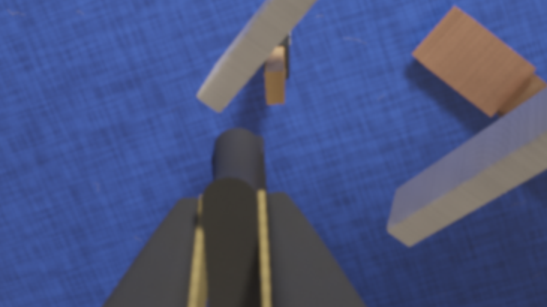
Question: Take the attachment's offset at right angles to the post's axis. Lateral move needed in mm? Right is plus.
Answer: 5.9 mm
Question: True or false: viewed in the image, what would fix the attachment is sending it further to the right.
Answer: True
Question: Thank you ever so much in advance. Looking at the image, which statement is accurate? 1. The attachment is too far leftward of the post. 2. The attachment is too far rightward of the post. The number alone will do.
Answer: 1
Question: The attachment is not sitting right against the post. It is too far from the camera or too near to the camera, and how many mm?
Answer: Too near to the camera, by 6.9 mm.
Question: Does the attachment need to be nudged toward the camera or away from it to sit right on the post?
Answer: Away from it
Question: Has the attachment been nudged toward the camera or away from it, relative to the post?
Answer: Toward it
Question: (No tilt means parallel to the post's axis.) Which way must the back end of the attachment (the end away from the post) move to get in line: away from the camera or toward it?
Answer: Away from the camera
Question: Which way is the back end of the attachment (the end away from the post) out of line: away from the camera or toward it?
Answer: Toward it
